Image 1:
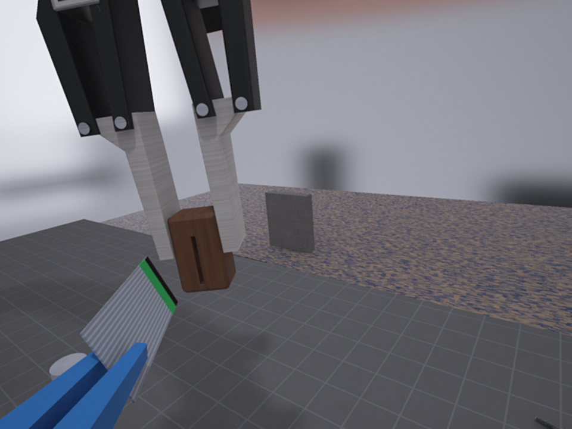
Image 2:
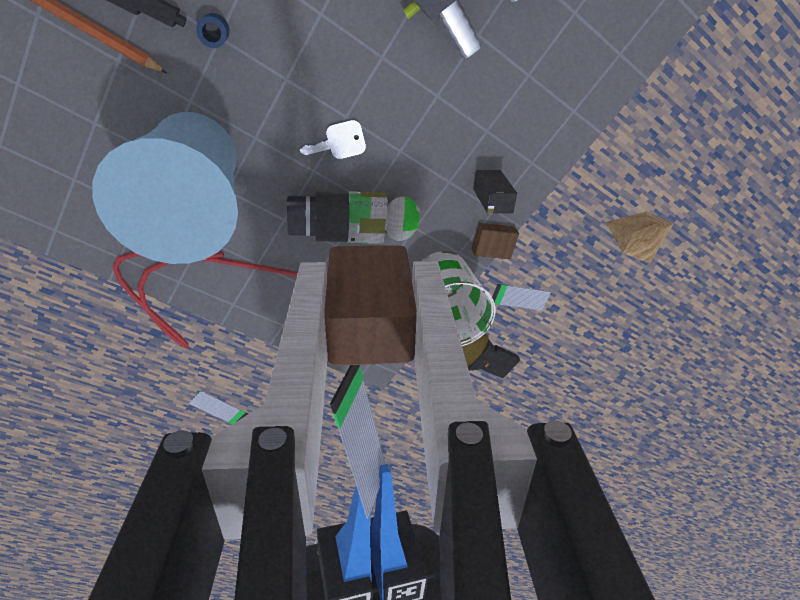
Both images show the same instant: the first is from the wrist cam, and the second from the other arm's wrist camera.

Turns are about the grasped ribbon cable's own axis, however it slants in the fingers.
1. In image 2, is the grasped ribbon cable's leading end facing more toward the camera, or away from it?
Toward
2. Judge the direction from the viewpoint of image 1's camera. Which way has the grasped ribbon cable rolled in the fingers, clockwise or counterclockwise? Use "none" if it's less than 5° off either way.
Counterclockwise
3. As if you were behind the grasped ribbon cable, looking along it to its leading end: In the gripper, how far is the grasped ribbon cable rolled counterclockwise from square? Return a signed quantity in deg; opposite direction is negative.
32
